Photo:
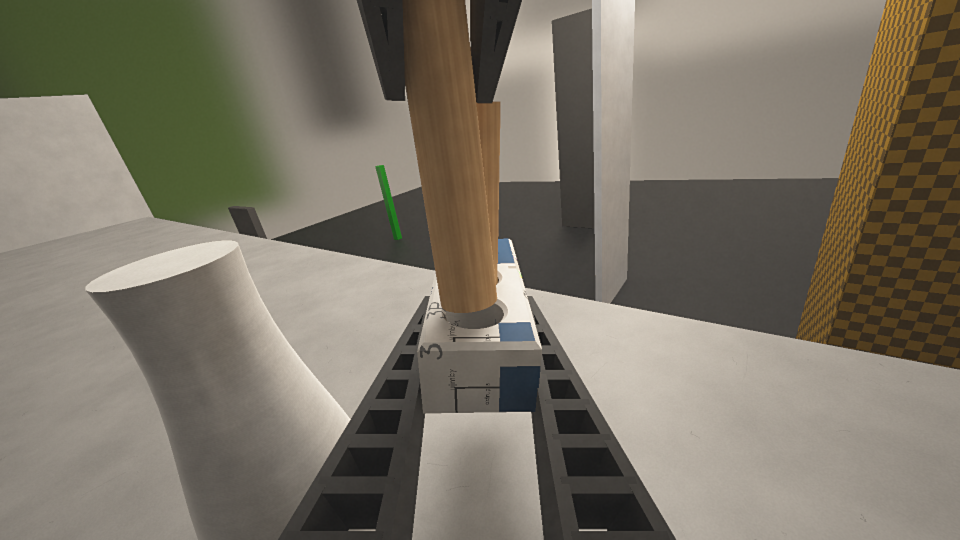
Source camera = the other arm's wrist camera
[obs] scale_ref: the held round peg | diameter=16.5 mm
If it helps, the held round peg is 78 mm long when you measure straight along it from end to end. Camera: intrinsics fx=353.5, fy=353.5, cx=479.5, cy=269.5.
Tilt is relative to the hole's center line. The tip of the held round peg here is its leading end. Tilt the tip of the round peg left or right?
Left
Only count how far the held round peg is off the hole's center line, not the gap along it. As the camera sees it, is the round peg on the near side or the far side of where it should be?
the near side
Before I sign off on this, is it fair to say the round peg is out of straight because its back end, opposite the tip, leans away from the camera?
Yes
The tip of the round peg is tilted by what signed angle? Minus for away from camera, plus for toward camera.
+6.7°
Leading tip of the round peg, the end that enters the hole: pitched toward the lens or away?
Toward the lens
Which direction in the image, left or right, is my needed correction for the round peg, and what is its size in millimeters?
Right, 2 mm
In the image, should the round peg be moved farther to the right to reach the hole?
Yes
